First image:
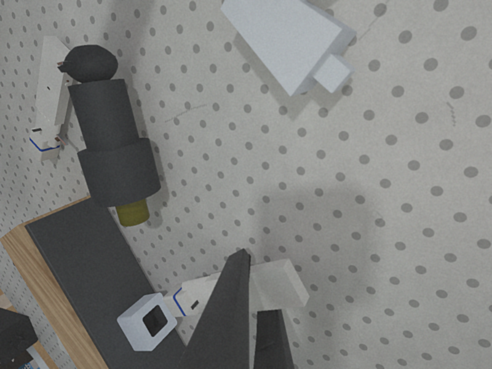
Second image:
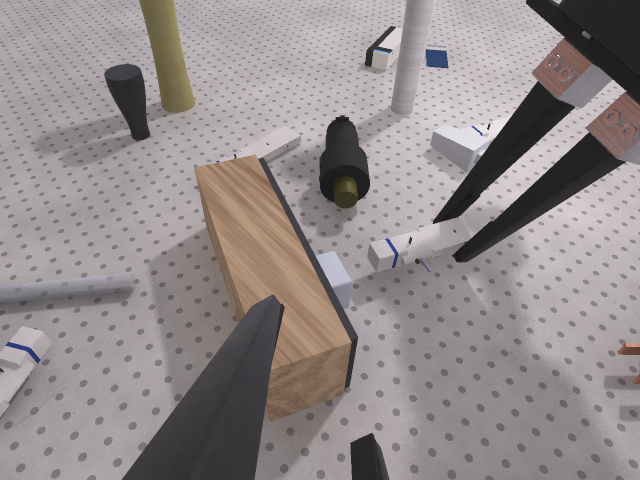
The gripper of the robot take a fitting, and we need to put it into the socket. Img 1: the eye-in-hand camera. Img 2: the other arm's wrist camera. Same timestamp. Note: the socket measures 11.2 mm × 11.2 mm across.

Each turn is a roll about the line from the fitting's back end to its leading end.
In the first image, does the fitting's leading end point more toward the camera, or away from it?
Away
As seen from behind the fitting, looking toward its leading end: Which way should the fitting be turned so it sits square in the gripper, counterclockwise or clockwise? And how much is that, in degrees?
Counterclockwise, 7.6°
